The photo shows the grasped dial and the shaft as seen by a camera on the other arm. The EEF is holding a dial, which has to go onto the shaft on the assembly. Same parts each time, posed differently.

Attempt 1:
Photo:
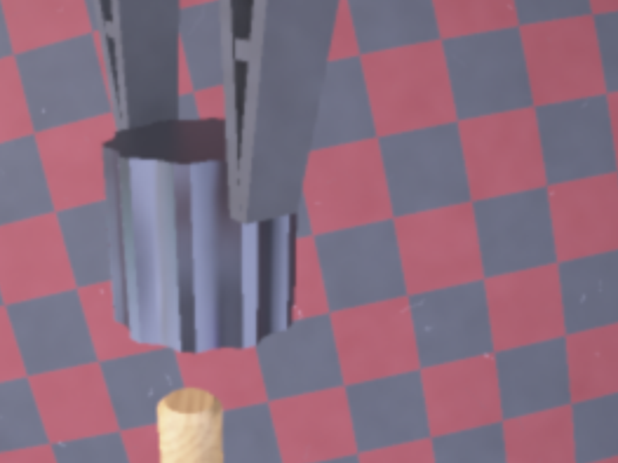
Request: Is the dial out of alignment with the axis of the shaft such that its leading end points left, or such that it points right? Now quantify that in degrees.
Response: 0°
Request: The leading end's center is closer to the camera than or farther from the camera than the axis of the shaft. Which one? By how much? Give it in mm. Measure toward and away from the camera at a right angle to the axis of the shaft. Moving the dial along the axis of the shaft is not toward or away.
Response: 1.4 mm farther
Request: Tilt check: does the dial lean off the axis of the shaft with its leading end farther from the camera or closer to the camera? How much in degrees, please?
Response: 0°
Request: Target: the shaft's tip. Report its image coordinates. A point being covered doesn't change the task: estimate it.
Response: (189, 400)
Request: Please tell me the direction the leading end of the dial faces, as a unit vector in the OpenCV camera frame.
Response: [0.01, 0.90, 0.43]

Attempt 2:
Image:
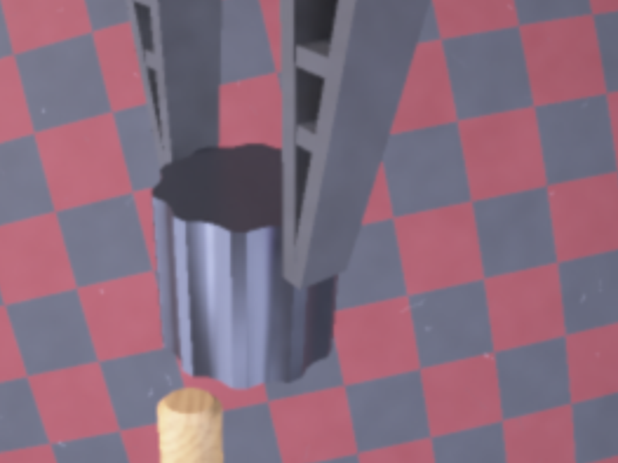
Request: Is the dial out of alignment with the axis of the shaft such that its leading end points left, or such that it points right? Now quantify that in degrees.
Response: 0°
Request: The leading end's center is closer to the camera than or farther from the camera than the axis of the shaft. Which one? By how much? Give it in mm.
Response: 5.0 mm farther
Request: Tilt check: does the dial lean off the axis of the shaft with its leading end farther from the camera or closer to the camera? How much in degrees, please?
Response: 11° farther
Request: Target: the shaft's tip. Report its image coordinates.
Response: (189, 400)
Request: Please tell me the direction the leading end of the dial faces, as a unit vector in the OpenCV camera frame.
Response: [0.01, 0.81, 0.59]

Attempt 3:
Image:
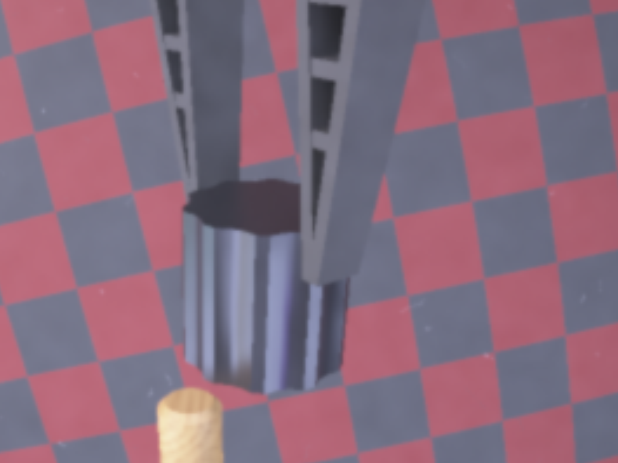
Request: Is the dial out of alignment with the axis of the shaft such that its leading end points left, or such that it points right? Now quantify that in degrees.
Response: 1° left
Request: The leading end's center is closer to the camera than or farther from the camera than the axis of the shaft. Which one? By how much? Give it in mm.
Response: 11.1 mm farther
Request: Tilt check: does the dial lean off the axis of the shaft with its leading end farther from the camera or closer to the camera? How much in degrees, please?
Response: 1° farther
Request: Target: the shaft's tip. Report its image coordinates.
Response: (189, 400)
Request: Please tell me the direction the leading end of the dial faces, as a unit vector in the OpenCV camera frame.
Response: [-0.01, 0.90, 0.44]

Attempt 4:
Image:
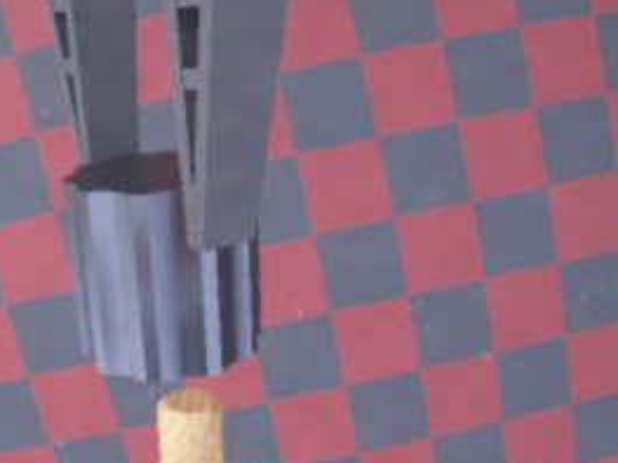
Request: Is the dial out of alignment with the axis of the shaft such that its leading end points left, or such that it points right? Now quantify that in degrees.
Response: 1° right
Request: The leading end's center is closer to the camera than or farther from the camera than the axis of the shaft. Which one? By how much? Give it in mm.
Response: 0.2 mm farther
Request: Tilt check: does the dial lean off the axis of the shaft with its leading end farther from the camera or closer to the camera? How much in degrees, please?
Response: 3° closer
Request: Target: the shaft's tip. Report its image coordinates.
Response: (189, 400)
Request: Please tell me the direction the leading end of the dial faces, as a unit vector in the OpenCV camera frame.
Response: [0.04, 0.92, 0.38]

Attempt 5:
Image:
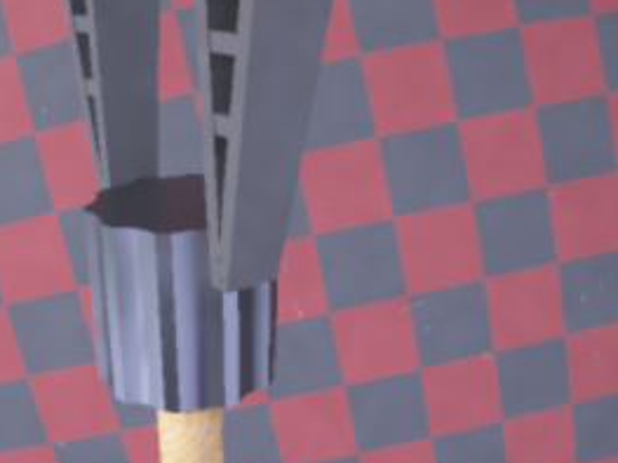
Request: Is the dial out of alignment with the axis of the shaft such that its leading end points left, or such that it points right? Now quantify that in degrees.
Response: 0°
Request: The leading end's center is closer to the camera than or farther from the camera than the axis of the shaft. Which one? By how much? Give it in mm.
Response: 0.0 mm
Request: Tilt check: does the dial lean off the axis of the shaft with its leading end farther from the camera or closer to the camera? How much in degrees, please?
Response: 0°
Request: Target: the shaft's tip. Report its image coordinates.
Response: (189, 400)
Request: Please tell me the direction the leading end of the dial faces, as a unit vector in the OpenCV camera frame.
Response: [0.01, 0.90, 0.43]

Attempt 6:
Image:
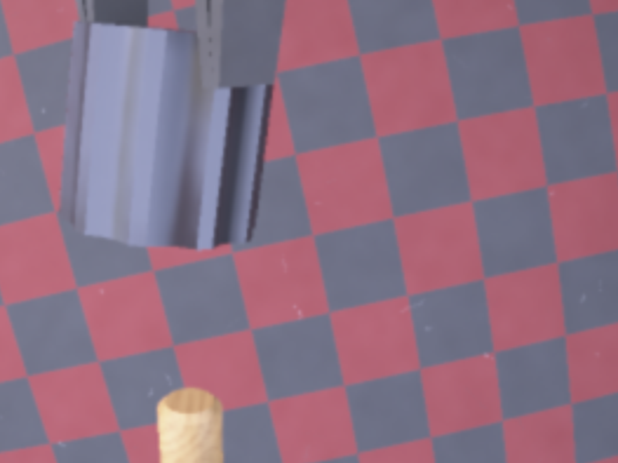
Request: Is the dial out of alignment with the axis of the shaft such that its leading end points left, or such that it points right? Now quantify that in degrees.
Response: 8° left
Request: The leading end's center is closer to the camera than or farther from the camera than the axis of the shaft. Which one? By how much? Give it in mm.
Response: 1.9 mm closer
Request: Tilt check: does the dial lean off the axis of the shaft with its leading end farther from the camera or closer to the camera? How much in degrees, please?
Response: 5° closer
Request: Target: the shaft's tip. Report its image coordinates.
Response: (189, 400)
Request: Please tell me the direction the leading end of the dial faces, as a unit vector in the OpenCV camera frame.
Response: [-0.12, 0.93, 0.33]

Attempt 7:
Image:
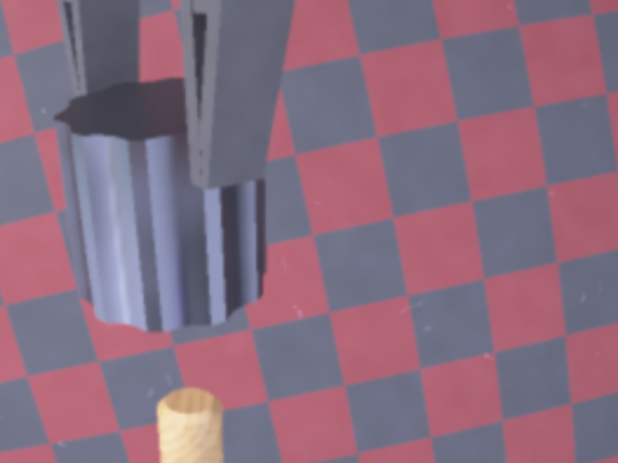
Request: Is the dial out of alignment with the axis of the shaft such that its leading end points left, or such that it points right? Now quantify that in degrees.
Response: 2° right
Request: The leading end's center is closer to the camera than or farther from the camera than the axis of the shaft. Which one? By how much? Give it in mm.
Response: 0.8 mm closer
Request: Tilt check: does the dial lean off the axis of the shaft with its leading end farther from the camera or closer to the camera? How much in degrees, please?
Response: 6° farther
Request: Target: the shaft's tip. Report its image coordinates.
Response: (189, 400)
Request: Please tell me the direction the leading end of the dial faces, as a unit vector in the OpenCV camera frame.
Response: [0.04, 0.85, 0.52]

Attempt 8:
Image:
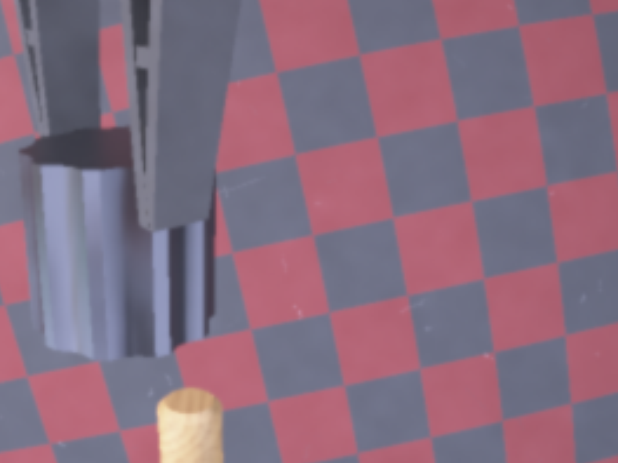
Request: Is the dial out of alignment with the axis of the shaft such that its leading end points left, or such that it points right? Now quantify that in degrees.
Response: 2° left
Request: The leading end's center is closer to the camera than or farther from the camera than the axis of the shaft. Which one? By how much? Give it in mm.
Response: 1.0 mm farther
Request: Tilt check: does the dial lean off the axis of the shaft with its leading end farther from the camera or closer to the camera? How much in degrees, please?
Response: 1° closer
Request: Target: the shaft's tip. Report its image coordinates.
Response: (189, 400)
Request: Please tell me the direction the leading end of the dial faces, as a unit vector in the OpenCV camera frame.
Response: [-0.01, 0.91, 0.41]
